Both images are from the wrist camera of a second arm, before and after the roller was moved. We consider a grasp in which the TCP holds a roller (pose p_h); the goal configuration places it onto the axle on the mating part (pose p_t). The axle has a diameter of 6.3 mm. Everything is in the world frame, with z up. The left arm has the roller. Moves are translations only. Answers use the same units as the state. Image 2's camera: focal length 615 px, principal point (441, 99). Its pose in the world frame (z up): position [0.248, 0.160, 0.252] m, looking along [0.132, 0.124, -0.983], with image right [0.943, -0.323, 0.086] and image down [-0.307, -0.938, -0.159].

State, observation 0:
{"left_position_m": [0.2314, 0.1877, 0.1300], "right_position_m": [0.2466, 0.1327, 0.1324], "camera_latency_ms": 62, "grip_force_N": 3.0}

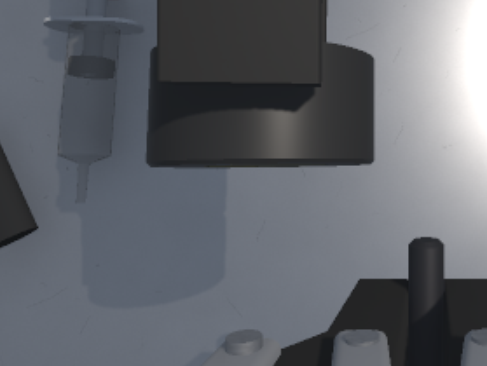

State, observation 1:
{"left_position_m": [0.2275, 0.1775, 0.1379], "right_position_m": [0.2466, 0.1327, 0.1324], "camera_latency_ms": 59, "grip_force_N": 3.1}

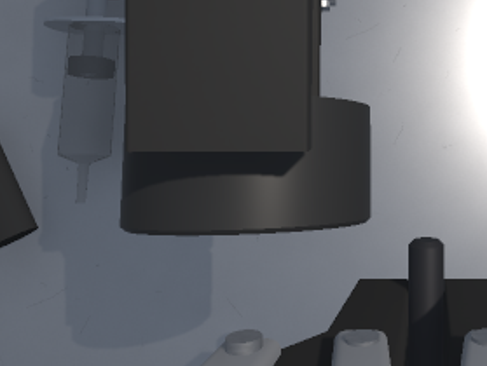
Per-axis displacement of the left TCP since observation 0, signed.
[-0.0039, -0.0102, 0.0079]

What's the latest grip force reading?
3.1 N
